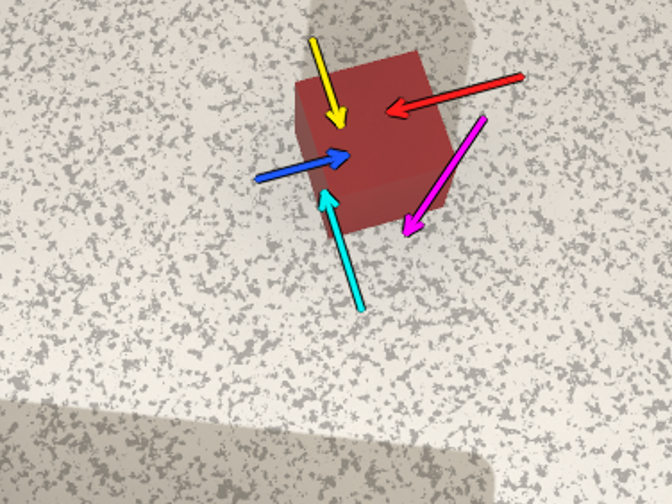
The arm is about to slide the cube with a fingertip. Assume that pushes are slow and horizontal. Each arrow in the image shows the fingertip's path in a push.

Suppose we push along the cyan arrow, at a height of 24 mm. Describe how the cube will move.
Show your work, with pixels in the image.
The push goes from [361, 309] to [324, 192].
In the image, it goes mostly up.
The center of mass is at [371, 146]. Projected to the push's height, it's at [373, 138].
The push's line passes left of the center of mass.
Pushing up, left of the center of mass, turns it clockwise.
Answer: It slides, and turns clockwise by about 20° (seen from above).
